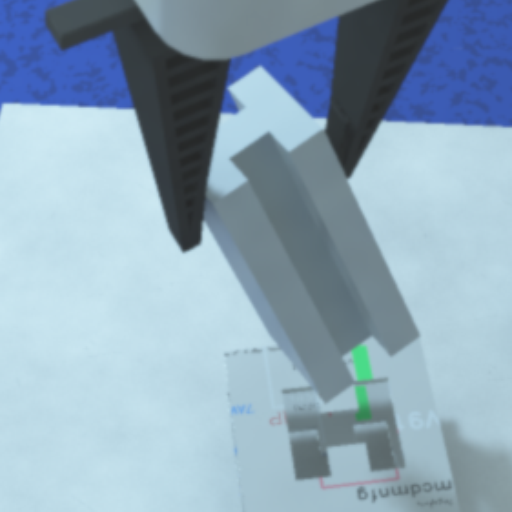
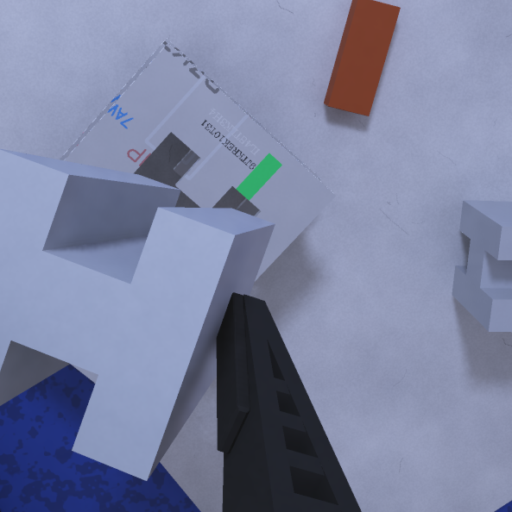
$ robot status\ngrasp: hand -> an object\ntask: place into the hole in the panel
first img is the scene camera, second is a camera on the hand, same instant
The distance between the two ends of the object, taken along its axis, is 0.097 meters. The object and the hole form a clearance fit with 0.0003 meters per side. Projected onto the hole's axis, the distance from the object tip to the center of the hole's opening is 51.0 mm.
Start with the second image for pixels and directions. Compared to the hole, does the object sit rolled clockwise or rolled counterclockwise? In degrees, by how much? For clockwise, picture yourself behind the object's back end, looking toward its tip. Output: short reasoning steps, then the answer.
Across its tip, its midline runs from [157, 335] to [206, 199]
Matched to the hole, that would run from [133, 320] to [231, 214]
So it's rolled about 23° counterclockwise
=> 23° counterclockwise

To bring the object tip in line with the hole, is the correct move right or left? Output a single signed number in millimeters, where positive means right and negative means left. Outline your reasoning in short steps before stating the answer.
Tip at [181, 267], hole at [175, 216]
Gap along the axis ≈ 51.0 mm
Pushed straight in, it lands at [175, 216]
Its miss has a component of 0.0 px left
Scale that way ≈ 3.25 px/mm
Offset = 0.0 / 3.25 = 0.0 mm
=> 0.0

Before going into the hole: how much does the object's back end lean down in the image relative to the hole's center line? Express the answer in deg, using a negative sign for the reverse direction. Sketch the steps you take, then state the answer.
Tip at [181, 267]
50 mm back along its center line: [140, 284]
If it were straight, that would be at [191, 346]
The difference has a component of 58.3 px up in the image
At about 4.8 px/mm, that's 58.3 / 4.8 = 12.1 mm
Its back end leans asin(12.1 / 50) = 14° that way, so its tip points down in the image
=> -14

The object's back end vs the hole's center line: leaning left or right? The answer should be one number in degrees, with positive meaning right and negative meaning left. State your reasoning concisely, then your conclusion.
Tip at [181, 267]
50 mm back along its center line: [140, 284]
If it were straight, that would be at [191, 346]
The difference has a component of 50.1 px left
At about 5.11 px/mm, that's 50.1 / 5.11 = 9.8 mm
Its back end leans asin(9.8 / 50) = 11° that way, so its tip points right
=> -11

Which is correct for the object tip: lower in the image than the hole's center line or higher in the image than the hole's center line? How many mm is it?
0.0 mm
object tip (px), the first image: [343, 335]
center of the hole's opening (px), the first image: [342, 427]
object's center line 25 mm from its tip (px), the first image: [318, 288]
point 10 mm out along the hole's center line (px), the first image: [343, 410]
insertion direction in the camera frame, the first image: [0.03, 0.69, 0.73]
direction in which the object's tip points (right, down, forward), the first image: [0.34, 0.65, 0.68]
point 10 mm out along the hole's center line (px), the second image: [176, 225]
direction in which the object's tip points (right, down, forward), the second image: [0.13, 0.00, 0.99]
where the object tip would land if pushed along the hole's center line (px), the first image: [342, 427]

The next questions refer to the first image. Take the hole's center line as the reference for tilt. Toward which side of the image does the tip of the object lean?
Right

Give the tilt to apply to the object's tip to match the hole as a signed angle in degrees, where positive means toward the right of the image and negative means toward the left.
-18°
